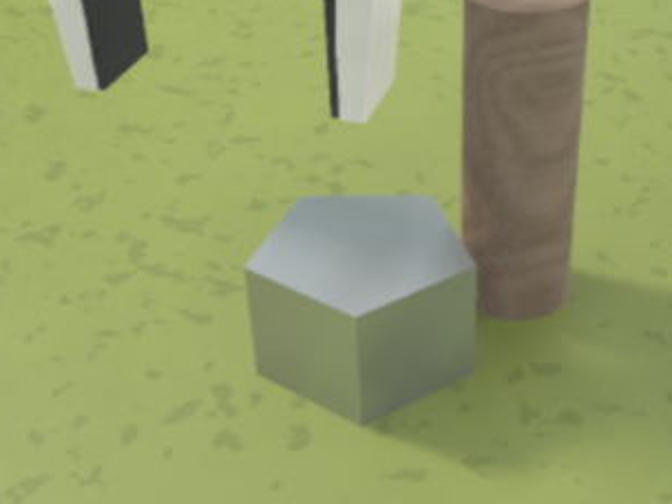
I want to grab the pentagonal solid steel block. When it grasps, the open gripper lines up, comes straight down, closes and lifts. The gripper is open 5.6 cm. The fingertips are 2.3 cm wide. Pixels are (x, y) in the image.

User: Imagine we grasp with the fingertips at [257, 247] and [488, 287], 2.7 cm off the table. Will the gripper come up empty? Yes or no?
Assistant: No
